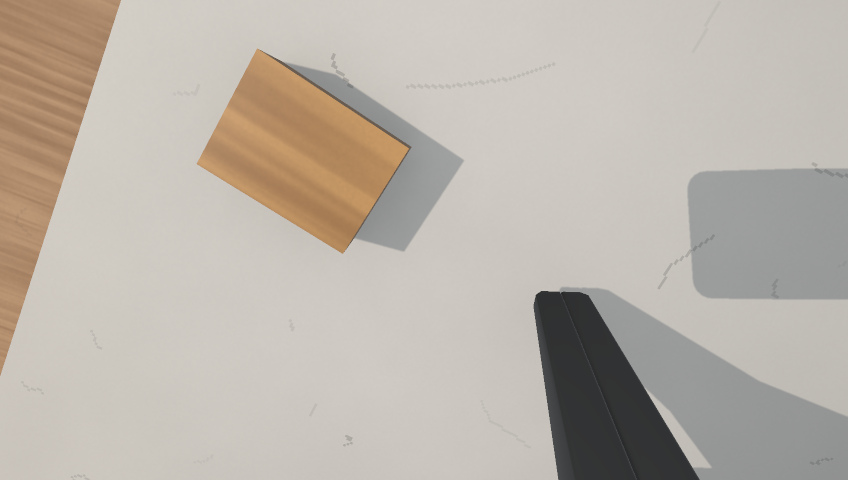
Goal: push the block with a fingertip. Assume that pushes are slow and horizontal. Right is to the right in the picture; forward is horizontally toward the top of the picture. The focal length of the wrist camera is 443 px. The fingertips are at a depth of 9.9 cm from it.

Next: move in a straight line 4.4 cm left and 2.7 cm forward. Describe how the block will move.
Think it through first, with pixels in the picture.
The push goes from [559, 297] to [356, 177].
In the picture, it goes mostly left.
The center of mass is at [311, 154].
The push's line passes through the center of mass.
Pushing left, through the center of mass, slides it with almost no turn.
Answer: It slides along with almost no turn.
